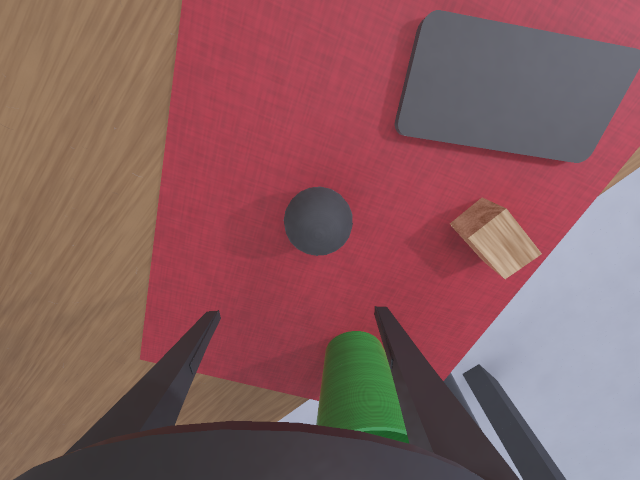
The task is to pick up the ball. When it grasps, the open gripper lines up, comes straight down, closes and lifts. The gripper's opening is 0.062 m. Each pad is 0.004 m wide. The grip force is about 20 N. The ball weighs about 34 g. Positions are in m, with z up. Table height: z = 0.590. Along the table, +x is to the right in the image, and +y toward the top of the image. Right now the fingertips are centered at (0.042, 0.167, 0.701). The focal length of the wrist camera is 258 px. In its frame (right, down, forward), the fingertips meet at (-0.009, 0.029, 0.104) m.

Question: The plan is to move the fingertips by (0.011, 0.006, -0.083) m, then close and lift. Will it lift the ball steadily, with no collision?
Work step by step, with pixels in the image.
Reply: Open fingertips: (276, 225) and (367, 222)
Their height above the table: 0.029 m
Way in: clear.
The fingers overlap it by 0.019 m from their tips.
Width at the pads: 0.046 m
Once gripped, the pads press on it about 10° from head-on.
Weight: about 34 g
Center of mass: (318, 221), 0.000 m horizontally from the middle of where it's gripped
The pads can hold that.
Answer: Yes
